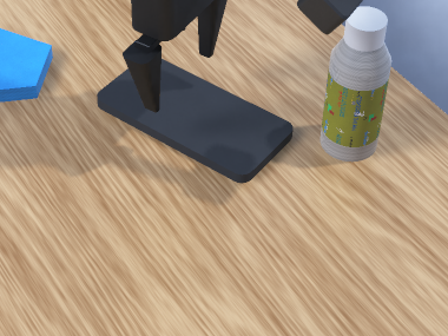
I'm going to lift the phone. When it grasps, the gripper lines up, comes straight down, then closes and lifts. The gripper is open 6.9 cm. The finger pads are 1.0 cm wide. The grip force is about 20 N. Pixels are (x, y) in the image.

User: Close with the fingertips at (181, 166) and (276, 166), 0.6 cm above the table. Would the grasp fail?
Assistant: Yes.
